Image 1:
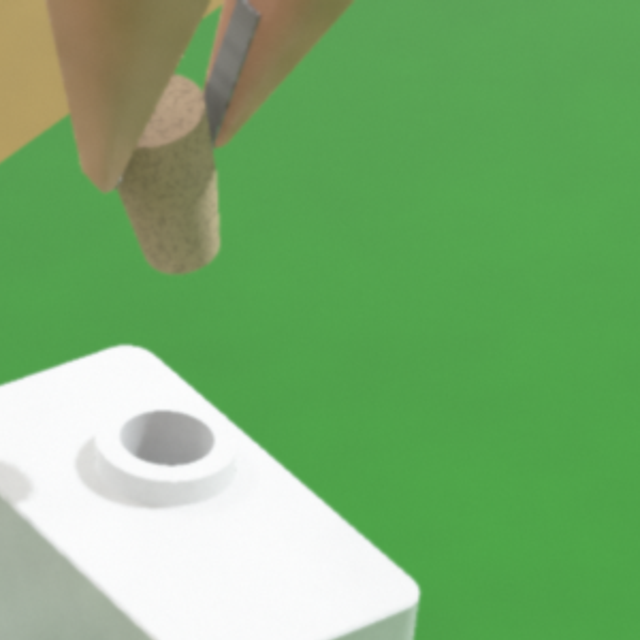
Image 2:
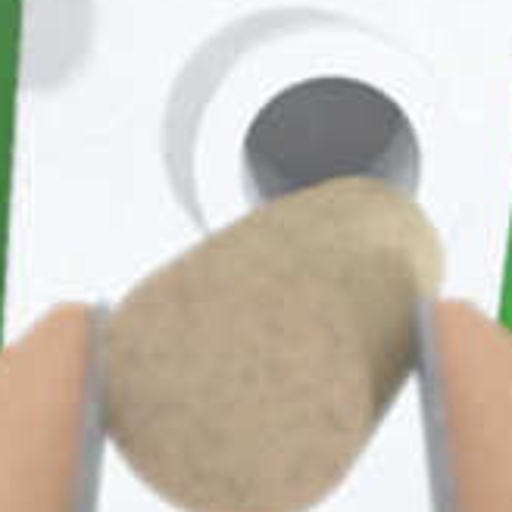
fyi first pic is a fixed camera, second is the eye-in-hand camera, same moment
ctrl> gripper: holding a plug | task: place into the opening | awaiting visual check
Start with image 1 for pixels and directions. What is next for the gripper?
Swing the plug's back end 12 degrees right and 12 degrees to the far side, pivoting on its tip. Shift the plug 1.4 mm to the near side. Then slide it straight in.
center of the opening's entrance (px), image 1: (167, 437)
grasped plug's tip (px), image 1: (181, 246)
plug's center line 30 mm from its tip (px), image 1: (154, 122)
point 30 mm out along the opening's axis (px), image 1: (177, 302)
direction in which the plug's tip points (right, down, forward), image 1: [0.10, 0.63, 0.77]
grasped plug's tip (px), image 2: (360, 262)
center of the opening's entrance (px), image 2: (330, 166)
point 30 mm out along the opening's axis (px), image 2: (342, 241)
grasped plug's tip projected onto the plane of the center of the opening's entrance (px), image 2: (341, 157)
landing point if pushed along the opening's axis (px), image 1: (168, 433)

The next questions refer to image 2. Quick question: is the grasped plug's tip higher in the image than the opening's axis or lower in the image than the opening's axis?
higher
